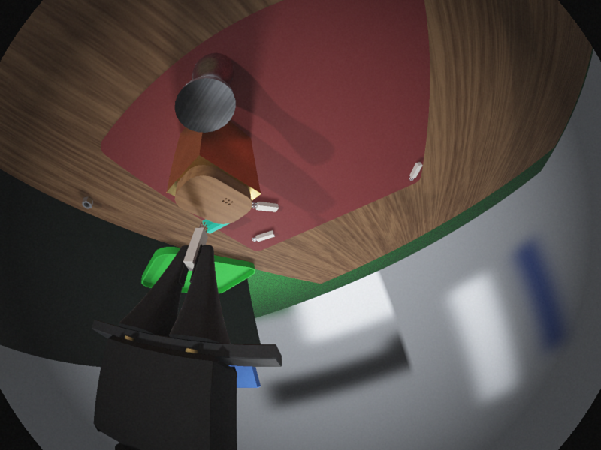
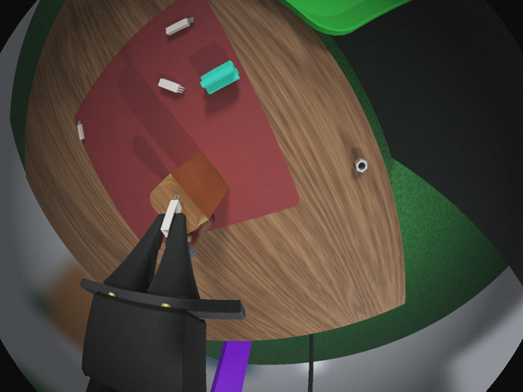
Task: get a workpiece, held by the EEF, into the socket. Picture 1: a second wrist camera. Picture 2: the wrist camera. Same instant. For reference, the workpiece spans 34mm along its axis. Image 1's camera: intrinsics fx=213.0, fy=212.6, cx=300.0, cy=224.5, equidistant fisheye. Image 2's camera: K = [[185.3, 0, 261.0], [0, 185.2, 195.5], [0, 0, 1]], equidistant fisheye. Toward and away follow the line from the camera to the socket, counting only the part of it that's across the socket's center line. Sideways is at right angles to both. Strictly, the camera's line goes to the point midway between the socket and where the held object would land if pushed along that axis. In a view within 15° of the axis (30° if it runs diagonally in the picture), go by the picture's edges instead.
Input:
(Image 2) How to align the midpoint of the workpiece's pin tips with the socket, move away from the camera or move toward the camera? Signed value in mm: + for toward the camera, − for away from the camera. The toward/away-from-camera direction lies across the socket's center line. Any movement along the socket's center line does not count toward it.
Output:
-25.3

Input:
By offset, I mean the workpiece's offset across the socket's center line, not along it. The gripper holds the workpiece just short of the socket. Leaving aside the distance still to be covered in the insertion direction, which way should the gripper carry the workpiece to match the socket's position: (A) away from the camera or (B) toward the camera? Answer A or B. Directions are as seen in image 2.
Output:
A

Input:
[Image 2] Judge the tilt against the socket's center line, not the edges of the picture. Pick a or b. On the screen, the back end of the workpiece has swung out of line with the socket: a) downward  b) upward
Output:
a

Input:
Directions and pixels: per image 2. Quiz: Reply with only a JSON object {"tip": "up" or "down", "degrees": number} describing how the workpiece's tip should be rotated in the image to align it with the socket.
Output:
{"tip": "down", "degrees": 18.9}

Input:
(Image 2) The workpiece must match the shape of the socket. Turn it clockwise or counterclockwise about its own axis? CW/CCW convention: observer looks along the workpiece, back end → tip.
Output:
Counterclockwise
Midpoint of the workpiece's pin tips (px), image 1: [204, 225]
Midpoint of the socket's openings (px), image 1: [227, 201]
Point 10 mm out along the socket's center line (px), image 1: [228, 214]
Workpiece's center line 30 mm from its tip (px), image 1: [192, 261]
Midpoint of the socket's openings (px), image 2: [164, 209]
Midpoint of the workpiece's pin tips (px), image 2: [178, 197]
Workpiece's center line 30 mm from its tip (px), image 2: [168, 229]
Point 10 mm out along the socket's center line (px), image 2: [158, 215]
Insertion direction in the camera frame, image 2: [0.13, -0.47, 0.87]
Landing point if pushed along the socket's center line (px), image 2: [180, 195]
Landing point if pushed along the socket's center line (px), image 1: [204, 221]

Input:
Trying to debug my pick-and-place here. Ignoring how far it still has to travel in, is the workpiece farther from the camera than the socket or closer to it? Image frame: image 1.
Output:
Farther

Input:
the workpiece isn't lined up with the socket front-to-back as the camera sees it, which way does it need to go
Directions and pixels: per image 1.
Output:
forward, toward the camera
